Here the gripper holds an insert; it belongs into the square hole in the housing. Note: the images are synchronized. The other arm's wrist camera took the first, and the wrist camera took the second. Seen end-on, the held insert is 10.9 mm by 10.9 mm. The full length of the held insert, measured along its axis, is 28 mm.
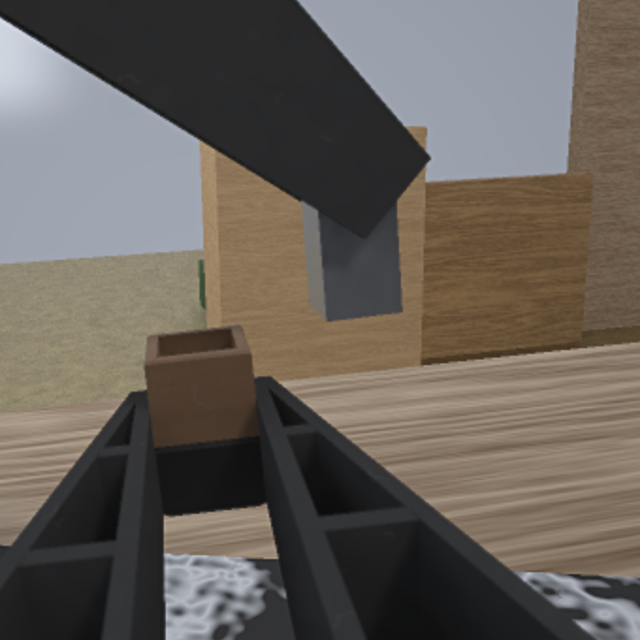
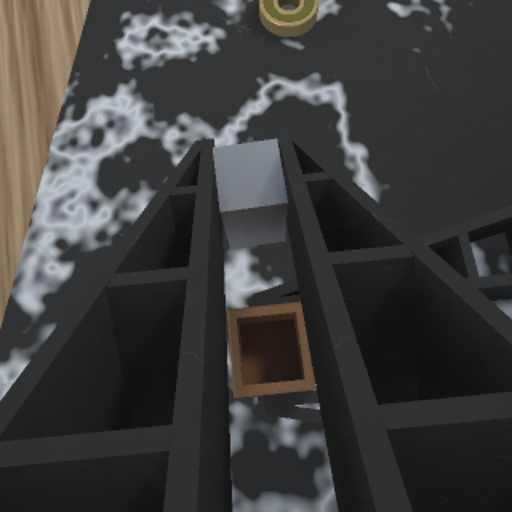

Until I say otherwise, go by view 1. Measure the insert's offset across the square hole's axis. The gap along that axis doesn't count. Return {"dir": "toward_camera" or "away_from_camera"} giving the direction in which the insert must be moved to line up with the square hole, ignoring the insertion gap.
{"dir": "toward_camera"}
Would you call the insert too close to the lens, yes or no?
No
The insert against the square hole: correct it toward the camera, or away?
toward the camera
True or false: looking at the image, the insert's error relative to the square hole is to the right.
True
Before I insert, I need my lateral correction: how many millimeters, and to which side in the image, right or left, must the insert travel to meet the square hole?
23.7 mm, left
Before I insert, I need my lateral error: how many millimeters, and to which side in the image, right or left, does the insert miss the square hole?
23.7 mm, right
